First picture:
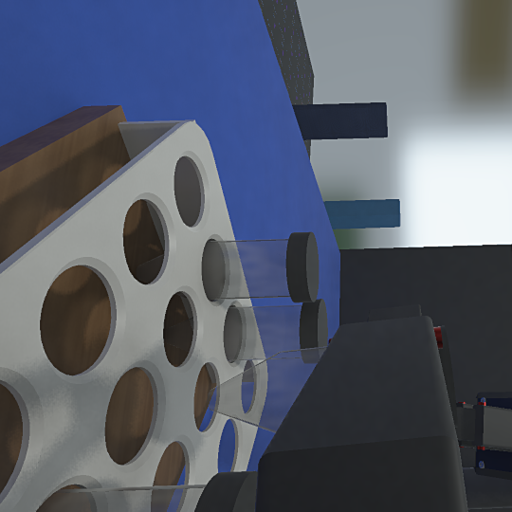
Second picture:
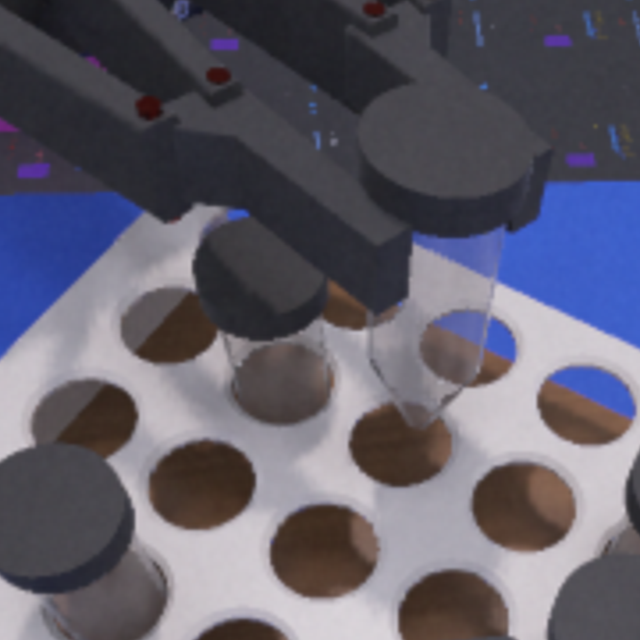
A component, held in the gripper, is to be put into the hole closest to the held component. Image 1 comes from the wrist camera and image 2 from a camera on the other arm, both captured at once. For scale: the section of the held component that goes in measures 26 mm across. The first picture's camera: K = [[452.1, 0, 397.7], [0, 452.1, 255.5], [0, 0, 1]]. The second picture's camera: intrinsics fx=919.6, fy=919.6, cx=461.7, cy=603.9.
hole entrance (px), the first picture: [138, 414]
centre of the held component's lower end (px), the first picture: [212, 399]
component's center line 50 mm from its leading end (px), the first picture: [366, 383]
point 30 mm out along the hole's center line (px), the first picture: [237, 410]
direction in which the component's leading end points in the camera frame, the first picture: [-0.99, 0.11, 0.03]
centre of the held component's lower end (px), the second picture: [418, 418]
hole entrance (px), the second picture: [400, 439]
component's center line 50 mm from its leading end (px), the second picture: [434, 258]
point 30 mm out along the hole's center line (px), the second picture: [399, 368]
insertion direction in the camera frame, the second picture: [-0.06, 0.40, 0.91]
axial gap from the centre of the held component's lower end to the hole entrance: 19.0 mm
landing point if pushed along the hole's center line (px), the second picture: [417, 460]
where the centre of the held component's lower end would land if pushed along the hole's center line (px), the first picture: [152, 401]

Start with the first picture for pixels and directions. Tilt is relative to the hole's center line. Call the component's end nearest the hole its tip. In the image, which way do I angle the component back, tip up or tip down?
Tip up

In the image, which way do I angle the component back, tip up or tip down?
Tip up

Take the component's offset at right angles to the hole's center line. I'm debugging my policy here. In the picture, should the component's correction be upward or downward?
Downward

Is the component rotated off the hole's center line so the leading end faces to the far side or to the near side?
far side

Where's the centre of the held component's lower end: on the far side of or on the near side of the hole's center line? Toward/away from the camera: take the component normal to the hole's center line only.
far side

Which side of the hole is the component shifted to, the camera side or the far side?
The far side, 7.2 mm.
